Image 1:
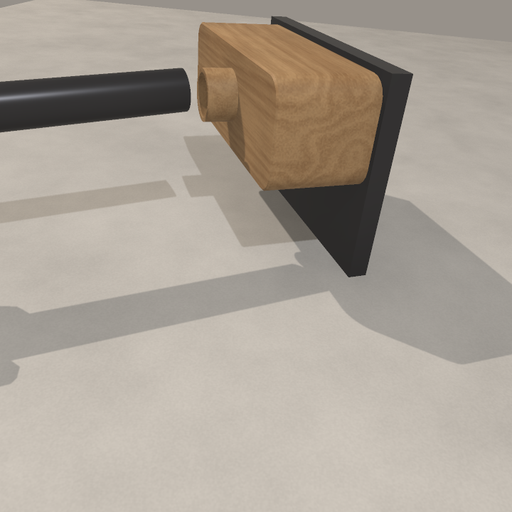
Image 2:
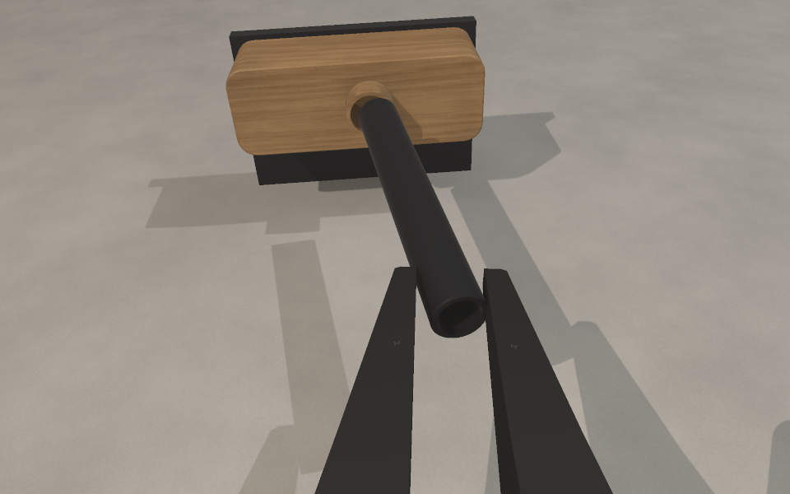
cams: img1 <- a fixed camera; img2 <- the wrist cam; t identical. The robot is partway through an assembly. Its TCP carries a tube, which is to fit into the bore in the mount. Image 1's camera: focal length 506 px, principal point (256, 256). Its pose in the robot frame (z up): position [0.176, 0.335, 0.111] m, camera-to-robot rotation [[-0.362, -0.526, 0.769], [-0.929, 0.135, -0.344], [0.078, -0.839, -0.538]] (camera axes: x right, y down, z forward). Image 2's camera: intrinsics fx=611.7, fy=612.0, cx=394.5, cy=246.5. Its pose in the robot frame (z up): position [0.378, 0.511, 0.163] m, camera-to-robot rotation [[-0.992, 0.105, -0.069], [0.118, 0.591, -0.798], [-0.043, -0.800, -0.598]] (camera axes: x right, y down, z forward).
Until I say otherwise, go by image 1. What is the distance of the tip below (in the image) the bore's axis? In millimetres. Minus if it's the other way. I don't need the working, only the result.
-1.9
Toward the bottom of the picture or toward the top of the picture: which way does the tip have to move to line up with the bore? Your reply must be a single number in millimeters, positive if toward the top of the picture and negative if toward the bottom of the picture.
-1.9
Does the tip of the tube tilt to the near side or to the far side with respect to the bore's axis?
far side
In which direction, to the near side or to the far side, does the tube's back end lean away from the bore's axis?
near side
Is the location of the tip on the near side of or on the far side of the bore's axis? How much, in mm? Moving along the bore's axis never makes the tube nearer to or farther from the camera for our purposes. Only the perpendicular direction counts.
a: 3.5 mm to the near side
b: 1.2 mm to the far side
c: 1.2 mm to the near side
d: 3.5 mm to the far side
a
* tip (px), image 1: (183, 90)
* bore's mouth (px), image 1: (202, 95)
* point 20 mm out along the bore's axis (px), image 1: (149, 95)
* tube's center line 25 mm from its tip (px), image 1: (115, 96)
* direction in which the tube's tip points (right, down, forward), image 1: [0.90, -0.22, 0.39]
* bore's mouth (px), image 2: (370, 115)
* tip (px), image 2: (378, 116)
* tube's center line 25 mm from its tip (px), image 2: (390, 147)
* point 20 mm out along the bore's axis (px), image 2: (372, 137)
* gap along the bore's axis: 7.8 mm
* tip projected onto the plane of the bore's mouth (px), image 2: (377, 108)
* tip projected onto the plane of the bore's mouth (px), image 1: (204, 89)
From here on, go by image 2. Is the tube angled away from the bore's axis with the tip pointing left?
yes
